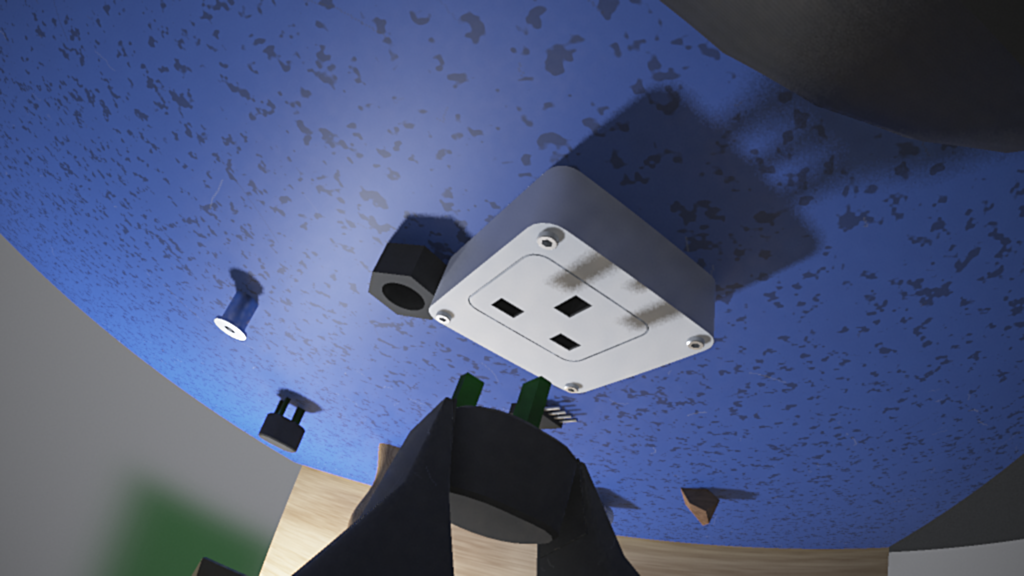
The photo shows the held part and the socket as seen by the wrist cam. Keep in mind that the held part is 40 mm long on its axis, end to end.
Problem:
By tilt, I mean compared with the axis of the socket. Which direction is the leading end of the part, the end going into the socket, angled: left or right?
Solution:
right

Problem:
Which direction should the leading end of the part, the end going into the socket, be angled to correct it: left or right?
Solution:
left

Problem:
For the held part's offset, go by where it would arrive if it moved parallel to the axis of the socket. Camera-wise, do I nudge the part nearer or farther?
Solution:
nearer

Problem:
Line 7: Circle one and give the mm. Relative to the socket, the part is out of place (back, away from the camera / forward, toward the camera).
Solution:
Back, away from the camera, 10.2 mm

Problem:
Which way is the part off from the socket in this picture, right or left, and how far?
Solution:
Left, 4.3 mm

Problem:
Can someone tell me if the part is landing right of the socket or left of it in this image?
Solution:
It's landing left of it.

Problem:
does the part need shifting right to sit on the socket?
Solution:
yes

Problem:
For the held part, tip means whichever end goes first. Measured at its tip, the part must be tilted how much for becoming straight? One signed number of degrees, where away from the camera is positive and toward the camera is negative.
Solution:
-5°

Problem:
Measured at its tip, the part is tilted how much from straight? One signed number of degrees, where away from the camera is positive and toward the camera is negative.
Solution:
+5°

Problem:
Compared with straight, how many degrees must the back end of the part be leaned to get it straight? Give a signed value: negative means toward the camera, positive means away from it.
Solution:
+5°

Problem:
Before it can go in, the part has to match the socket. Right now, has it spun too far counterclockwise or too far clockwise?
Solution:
clockwise
